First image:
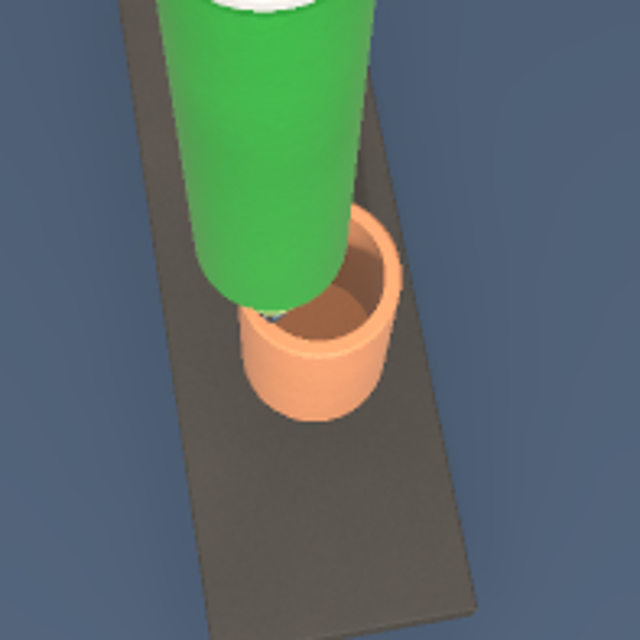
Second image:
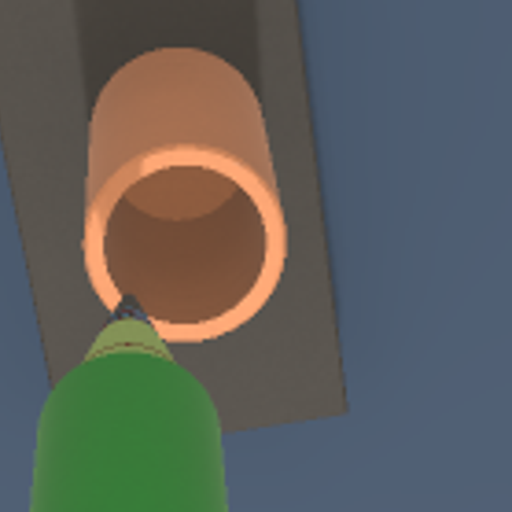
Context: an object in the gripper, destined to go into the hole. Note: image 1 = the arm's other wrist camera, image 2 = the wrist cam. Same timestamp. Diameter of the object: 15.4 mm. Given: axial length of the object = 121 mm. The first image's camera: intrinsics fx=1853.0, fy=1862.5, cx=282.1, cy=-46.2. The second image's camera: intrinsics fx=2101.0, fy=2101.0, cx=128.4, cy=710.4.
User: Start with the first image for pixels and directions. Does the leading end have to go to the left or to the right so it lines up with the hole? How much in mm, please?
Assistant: Right, 5.4 mm

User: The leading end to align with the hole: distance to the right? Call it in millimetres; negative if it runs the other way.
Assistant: 5.4

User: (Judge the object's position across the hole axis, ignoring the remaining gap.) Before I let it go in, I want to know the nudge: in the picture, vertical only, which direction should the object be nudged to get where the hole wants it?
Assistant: Up

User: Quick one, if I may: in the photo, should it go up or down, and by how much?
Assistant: Up, 5.3 mm
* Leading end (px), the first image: (272, 317)
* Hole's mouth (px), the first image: (318, 274)
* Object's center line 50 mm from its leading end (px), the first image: (270, 187)
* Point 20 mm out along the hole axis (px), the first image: (321, 226)
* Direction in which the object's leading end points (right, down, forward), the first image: [0.00, 0.42, 0.91]
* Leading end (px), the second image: (128, 300)
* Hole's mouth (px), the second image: (184, 246)
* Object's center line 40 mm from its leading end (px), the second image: (128, 466)
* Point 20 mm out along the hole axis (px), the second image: (190, 317)
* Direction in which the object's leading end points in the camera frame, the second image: [0.00, -0.51, 0.86]
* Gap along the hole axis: 0.6 mm
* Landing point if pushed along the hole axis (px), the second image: (128, 298)
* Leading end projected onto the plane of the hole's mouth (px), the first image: (272, 318)

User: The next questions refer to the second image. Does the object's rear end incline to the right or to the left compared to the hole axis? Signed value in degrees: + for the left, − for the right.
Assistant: 0

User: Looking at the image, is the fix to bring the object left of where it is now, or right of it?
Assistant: The fix is to bring it right.

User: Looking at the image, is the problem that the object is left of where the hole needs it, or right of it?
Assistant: It's left of it.
